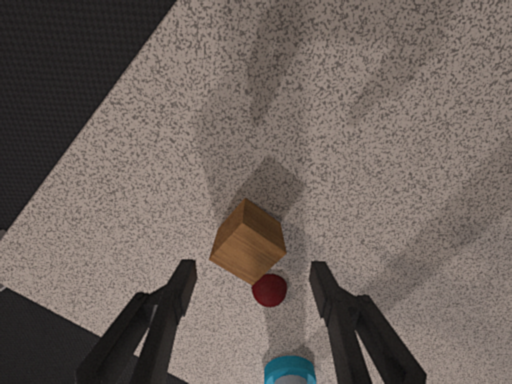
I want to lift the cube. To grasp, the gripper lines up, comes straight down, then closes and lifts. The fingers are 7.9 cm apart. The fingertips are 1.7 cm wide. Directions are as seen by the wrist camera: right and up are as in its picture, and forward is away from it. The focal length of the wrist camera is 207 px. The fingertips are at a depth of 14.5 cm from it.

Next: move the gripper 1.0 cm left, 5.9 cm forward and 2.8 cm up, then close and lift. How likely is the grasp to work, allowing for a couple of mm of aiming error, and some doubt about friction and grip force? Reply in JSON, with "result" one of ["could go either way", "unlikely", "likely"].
{"result": "unlikely"}

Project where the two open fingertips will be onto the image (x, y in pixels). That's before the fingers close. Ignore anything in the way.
(204, 218) and (284, 219)

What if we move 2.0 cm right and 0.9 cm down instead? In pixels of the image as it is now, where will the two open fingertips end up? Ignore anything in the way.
(224, 281) and (337, 282)

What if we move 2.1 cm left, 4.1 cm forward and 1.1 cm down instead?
(186, 264) and (274, 265)

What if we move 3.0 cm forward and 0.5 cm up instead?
(206, 249) and (300, 251)

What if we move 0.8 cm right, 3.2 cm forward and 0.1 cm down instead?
(217, 256) and (309, 257)

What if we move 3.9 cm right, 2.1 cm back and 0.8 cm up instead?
(252, 267) and (383, 269)

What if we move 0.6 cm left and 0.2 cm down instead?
(188, 271) and (301, 273)

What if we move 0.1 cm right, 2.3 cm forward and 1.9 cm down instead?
(206, 282) and (303, 283)

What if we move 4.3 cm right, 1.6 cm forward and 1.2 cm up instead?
(258, 245) and (359, 246)
